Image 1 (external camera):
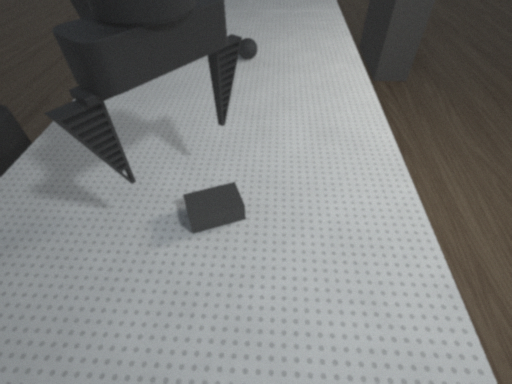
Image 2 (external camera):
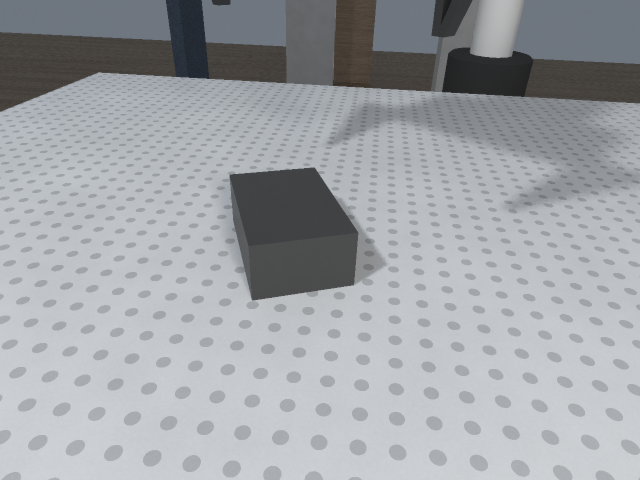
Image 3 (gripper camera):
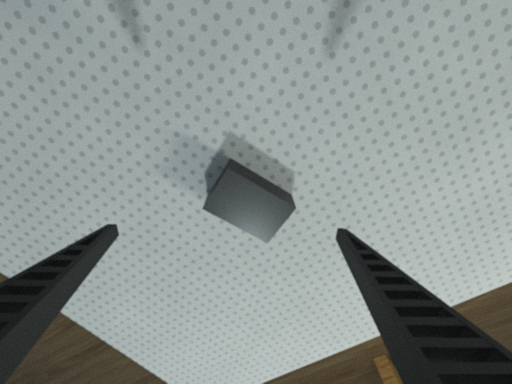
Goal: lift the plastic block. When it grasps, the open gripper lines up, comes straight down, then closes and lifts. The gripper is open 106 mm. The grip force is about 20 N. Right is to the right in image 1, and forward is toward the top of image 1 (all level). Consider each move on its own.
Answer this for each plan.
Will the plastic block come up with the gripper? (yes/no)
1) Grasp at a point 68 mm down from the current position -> no
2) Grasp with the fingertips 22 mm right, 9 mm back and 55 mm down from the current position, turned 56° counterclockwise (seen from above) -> no
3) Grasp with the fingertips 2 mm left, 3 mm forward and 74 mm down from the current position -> no
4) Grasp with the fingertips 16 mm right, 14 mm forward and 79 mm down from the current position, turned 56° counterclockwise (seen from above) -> yes
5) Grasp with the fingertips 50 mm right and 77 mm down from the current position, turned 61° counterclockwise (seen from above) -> yes
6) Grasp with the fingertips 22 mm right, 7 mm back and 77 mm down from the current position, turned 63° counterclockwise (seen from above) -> yes
